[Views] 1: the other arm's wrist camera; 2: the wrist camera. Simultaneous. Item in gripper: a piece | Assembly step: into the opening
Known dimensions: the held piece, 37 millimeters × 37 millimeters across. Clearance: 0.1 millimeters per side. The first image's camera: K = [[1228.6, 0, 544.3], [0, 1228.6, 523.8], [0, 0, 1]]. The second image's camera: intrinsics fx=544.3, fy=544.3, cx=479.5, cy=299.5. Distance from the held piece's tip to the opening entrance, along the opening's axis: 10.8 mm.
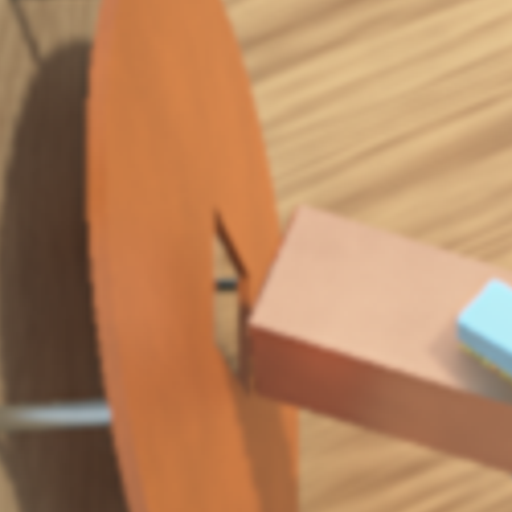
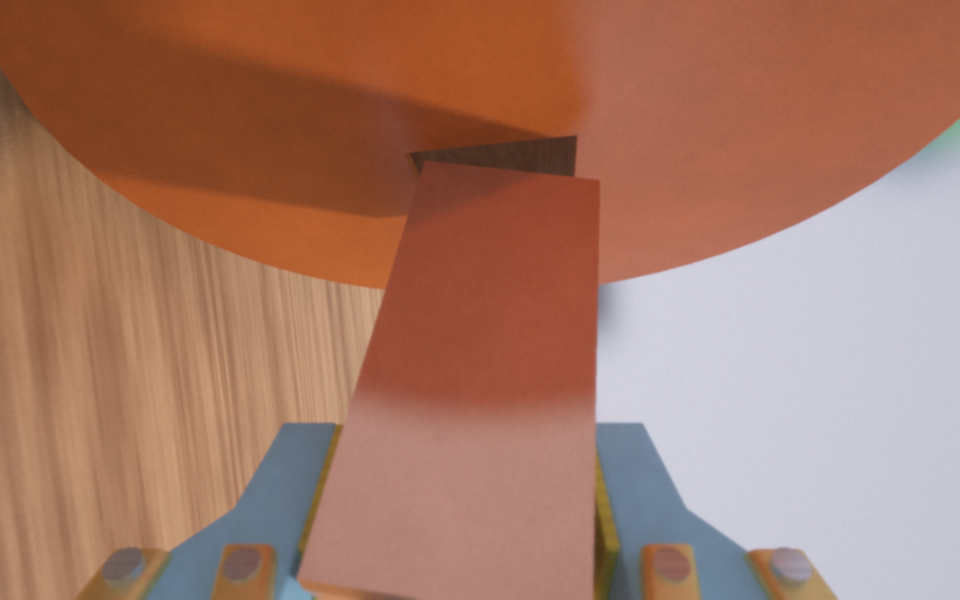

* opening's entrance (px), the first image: (233, 307)
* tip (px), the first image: (274, 301)
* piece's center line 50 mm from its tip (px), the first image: (458, 359)
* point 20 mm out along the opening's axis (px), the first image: (310, 302)
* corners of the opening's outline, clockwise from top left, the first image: (215, 207), (249, 276), (250, 400), (215, 344)
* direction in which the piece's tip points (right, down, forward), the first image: [-0.95, -0.29, -0.05]
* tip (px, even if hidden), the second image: (506, 227)
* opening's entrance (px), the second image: (497, 187)
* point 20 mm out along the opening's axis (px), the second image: (501, 263)
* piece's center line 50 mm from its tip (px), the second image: (476, 423)
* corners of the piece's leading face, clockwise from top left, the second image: (430, 161), (594, 179), (568, 281), (437, 265)
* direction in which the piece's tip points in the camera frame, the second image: [0.14, -0.80, 0.58]
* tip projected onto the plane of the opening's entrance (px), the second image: (504, 187)
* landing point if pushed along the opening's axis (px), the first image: (232, 304)
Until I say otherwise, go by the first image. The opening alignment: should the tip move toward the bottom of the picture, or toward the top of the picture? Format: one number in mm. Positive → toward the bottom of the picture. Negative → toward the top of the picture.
0.9
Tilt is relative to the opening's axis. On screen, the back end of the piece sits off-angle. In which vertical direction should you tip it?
Up
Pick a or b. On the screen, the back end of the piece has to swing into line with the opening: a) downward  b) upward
b
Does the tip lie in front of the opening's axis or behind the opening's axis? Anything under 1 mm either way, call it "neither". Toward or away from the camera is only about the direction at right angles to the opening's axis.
in front
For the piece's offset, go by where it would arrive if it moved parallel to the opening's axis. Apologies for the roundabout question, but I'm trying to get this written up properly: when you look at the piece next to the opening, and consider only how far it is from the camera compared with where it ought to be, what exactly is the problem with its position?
It's too close to the camera
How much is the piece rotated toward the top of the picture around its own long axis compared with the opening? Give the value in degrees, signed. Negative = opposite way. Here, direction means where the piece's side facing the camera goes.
8
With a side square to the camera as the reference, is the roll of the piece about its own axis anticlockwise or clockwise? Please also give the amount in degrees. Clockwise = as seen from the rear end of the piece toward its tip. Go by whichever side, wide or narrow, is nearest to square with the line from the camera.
clockwise, 30°
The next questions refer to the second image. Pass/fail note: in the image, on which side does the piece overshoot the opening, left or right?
Right
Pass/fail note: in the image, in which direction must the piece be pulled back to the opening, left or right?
Left
